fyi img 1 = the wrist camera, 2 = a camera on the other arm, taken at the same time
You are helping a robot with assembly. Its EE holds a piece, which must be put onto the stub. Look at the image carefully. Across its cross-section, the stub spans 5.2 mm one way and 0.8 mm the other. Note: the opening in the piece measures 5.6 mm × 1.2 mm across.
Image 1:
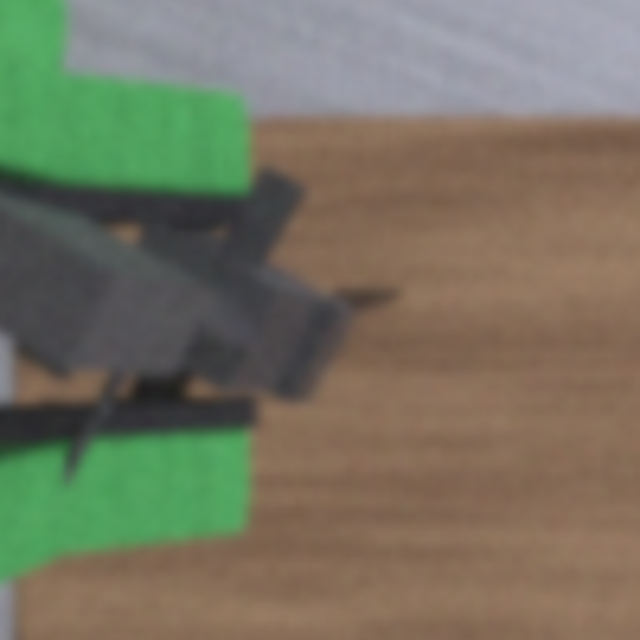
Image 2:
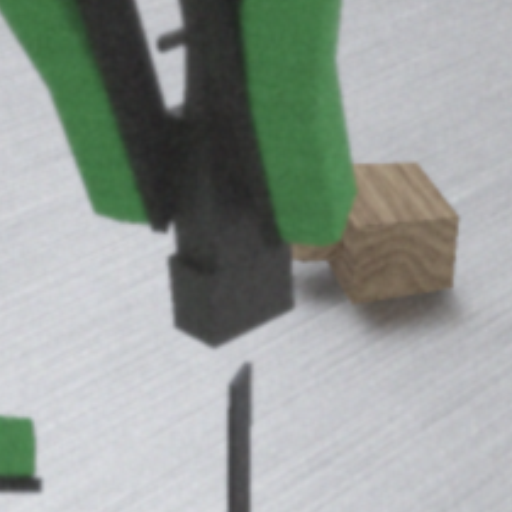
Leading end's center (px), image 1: (258, 316)
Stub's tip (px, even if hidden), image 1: (301, 311)
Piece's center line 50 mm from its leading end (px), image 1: (62, 285)
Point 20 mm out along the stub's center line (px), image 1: (266, 321)
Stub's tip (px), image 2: (240, 373)
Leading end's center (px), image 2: (234, 320)
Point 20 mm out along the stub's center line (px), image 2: (241, 189)
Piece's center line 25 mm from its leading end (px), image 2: (216, 76)
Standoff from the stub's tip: 7.1 mm
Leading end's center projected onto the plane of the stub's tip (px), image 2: (234, 382)
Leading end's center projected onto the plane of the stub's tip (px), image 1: (270, 313)

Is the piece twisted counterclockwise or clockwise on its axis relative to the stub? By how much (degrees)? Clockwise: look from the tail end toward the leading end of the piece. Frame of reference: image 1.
Clockwise, 29°

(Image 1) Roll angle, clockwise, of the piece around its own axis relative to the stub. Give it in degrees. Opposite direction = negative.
29

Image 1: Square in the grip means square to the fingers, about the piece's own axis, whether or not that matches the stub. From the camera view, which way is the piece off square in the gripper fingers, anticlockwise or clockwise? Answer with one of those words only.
clockwise

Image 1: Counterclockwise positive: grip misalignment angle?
-29°

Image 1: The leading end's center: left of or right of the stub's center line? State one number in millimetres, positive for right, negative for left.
-2.0

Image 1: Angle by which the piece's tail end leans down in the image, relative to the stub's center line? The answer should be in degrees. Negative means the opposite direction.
-3
